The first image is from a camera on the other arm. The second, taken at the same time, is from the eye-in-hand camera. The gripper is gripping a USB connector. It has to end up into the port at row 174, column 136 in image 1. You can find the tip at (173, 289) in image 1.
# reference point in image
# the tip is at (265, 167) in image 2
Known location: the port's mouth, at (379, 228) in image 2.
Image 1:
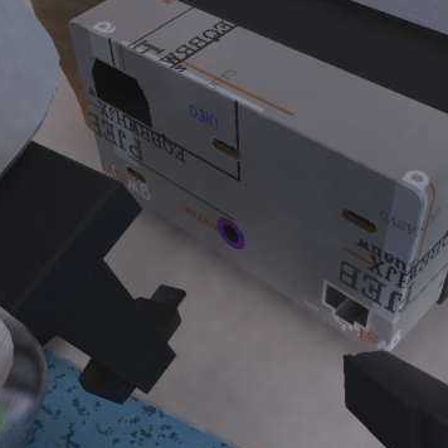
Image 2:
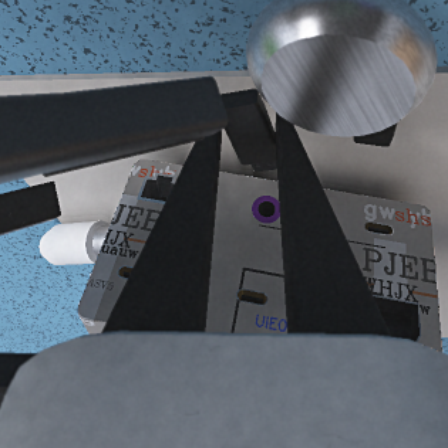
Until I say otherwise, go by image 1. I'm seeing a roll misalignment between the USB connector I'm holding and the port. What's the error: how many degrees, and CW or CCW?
10° CCW
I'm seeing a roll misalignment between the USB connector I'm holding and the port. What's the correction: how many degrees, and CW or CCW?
10° CW
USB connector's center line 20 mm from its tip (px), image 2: (249, 129)
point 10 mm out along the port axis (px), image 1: (111, 192)
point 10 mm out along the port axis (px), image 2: (384, 213)
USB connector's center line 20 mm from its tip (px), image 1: (132, 346)
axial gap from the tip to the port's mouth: 23.4 mm
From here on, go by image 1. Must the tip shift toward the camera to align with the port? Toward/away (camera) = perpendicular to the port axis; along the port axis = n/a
no
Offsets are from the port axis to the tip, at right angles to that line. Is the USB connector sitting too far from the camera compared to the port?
No
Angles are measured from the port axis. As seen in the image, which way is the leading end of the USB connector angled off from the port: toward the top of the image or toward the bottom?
top
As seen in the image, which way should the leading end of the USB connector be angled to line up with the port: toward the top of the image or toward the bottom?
bottom
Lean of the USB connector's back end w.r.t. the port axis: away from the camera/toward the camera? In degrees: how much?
11 degrees toward
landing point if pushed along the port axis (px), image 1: (234, 239)
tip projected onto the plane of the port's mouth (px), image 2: (264, 205)
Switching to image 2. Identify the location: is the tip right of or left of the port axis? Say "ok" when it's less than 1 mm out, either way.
left
